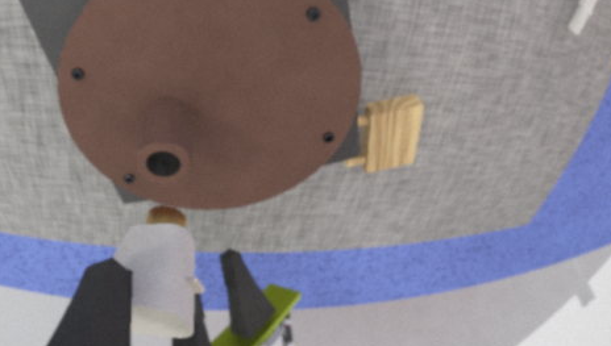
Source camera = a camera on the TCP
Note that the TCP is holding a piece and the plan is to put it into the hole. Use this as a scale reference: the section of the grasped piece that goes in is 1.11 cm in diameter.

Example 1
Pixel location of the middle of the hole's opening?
(163, 164)
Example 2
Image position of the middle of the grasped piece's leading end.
(167, 217)
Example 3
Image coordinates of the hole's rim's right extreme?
(180, 165)
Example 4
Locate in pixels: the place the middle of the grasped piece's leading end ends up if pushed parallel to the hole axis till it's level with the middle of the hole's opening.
(172, 161)
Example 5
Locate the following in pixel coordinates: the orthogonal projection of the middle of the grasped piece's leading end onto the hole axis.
(157, 220)
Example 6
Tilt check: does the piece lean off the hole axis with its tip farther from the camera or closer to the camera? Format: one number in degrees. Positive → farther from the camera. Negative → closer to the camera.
-5
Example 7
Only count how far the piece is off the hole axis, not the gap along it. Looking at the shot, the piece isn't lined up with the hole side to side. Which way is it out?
Right
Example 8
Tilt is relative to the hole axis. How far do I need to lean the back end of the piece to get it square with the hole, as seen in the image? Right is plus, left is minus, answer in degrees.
9°
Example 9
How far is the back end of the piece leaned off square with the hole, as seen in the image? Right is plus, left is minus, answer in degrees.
-9°
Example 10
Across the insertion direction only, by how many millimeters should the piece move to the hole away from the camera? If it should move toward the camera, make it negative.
+2 mm
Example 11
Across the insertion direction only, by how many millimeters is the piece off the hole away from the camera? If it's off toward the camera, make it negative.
-2 mm
